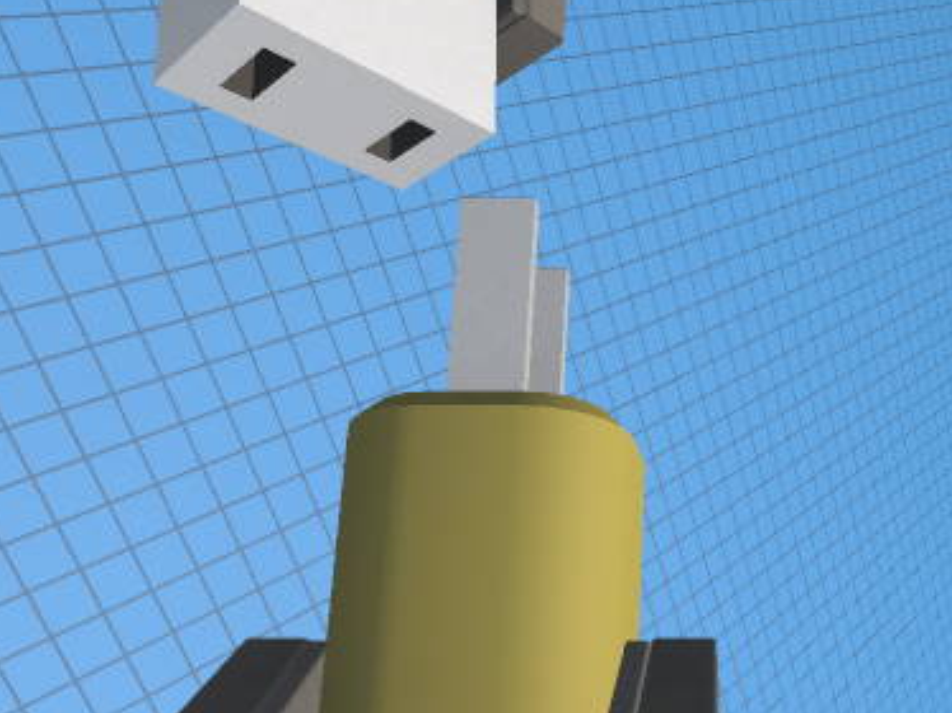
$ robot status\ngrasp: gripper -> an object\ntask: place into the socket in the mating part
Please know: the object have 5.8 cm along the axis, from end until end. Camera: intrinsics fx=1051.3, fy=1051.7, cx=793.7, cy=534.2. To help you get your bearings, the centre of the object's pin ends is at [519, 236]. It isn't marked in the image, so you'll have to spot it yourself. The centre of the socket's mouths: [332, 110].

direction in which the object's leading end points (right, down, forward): [0.00, -0.97, 0.23]
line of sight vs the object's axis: 62 degrees
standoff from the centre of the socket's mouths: 7.9 mm
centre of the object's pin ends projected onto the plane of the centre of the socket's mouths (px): [520, 158]
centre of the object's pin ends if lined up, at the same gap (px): [328, 194]

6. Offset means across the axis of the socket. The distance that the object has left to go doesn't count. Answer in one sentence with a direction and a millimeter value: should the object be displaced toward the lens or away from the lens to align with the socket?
It should be displaced 3.5 mm toward the lens.

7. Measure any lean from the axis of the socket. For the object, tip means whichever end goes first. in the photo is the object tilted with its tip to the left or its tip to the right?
right

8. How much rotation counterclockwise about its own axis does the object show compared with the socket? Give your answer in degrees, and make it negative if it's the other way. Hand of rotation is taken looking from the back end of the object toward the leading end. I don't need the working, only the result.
-38

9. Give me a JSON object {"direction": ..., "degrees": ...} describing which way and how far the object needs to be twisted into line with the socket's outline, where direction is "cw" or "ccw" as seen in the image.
{"direction": "ccw", "degrees": 38}

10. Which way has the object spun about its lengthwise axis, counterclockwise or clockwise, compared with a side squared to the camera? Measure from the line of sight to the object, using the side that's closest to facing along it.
counterclockwise
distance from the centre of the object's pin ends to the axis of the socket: 16.3 mm
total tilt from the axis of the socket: 3 degrees
